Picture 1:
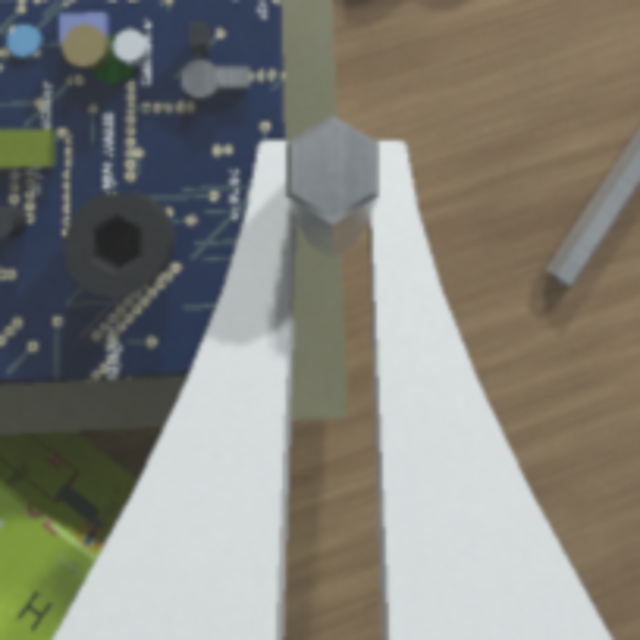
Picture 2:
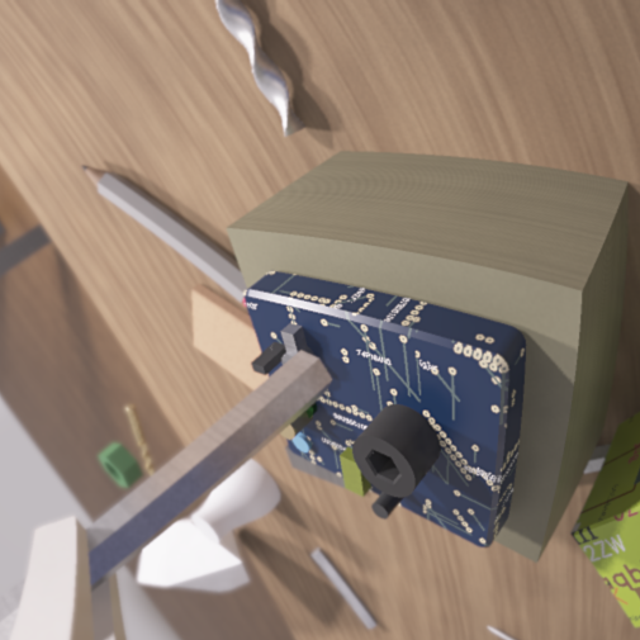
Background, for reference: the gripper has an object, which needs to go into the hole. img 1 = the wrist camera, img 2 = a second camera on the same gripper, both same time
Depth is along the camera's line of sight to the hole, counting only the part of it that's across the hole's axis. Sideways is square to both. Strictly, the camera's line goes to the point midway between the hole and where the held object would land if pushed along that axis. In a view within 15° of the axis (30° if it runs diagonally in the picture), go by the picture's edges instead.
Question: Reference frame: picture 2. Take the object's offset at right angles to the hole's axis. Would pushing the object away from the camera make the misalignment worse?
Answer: No
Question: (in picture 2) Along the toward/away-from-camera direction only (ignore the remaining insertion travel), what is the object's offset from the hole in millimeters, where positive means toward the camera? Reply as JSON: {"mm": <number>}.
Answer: {"mm": 22.4}
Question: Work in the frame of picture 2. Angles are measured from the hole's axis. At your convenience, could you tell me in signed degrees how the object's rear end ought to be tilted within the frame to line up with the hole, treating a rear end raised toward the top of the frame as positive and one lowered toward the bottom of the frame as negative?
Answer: -3.0°
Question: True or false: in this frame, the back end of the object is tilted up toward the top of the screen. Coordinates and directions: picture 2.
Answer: True
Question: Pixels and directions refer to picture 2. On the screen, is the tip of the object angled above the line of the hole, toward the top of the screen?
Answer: No
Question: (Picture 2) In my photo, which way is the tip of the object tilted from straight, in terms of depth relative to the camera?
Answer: Toward the camera
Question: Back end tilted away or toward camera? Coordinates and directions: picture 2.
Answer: away
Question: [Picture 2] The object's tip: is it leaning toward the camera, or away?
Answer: toward
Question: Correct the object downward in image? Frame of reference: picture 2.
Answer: Yes
